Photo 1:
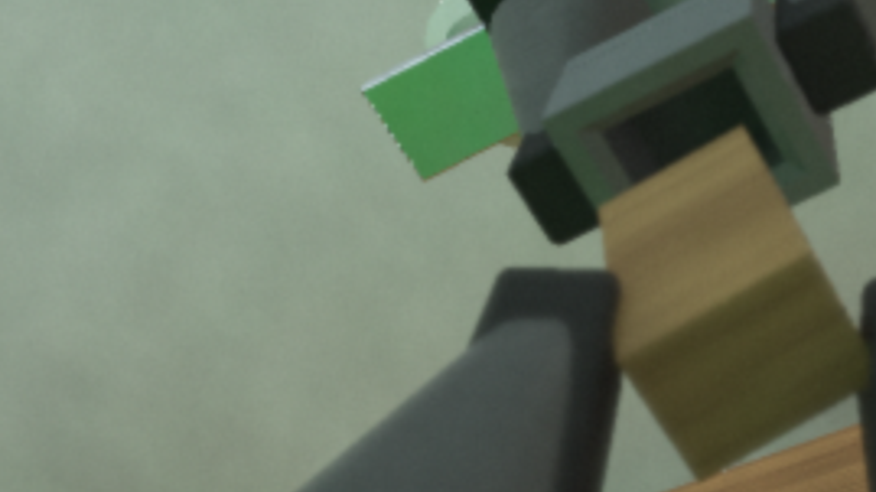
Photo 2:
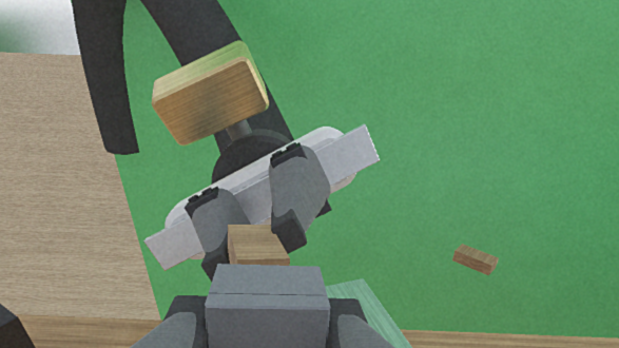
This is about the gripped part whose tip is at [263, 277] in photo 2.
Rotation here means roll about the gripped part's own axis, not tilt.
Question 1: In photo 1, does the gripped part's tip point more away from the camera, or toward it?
away

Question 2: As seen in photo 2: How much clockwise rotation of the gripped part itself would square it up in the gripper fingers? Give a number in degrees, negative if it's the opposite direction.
-31

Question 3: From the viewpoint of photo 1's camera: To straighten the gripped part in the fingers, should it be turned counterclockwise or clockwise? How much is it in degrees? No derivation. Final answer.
clockwise, 31 deg

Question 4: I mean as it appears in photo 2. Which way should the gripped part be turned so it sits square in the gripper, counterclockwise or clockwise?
counterclockwise

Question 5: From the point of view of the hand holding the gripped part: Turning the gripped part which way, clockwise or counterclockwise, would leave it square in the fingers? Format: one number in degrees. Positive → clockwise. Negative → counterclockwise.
31
